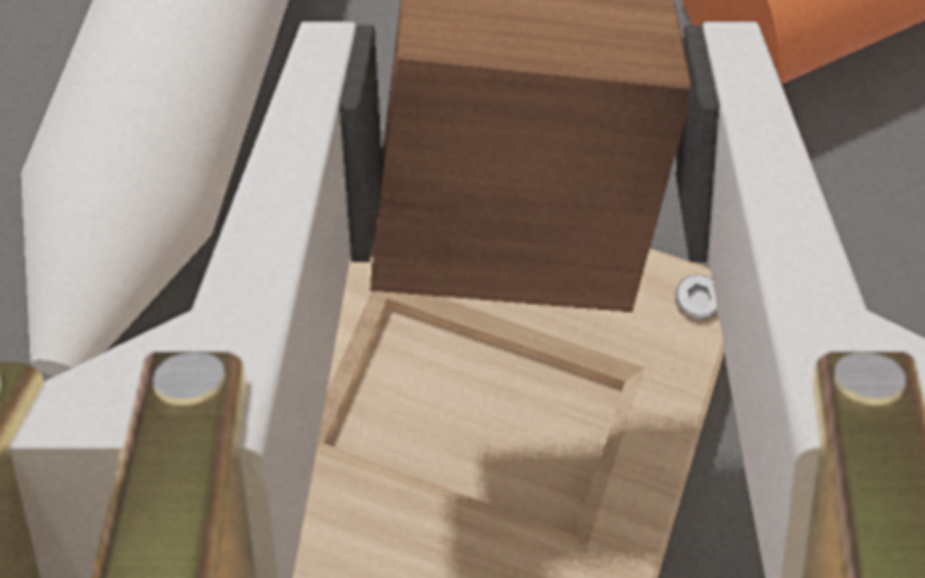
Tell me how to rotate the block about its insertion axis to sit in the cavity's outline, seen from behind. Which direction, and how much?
Clockwise, 19 degrees
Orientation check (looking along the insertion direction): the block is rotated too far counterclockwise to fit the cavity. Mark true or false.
True
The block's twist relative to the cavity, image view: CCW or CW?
CCW
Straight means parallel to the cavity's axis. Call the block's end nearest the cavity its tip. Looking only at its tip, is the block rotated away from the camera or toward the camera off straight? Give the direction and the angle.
Toward the camera, 23°
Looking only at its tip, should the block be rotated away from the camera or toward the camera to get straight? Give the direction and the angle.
Away from the camera, 23°
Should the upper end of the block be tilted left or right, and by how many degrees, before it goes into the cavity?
Left, 8 degrees
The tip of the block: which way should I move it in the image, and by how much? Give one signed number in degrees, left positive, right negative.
-8°
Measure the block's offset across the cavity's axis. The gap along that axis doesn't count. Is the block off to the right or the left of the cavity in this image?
The right
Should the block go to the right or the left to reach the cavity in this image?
The left
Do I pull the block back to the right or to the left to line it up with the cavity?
left
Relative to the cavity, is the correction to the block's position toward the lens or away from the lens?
Toward the lens
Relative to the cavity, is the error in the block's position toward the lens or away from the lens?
Away from the lens
